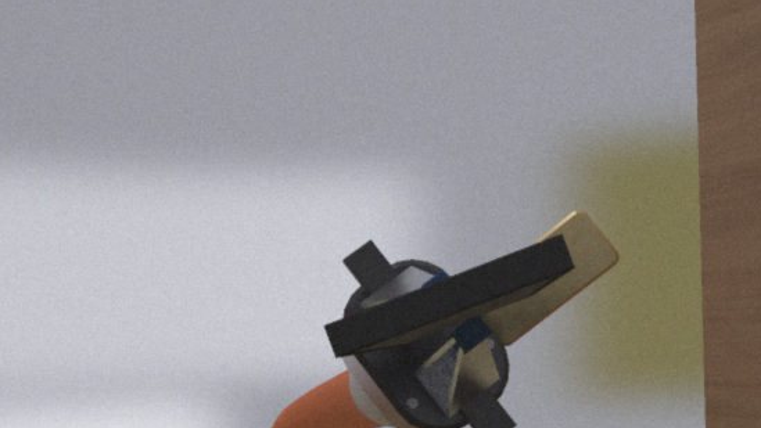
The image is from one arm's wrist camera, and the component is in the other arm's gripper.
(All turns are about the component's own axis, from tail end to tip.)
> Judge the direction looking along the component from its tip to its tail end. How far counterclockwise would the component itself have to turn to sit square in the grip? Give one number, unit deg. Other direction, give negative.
17
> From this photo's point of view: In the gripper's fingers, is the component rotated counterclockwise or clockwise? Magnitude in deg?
Clockwise, 17°
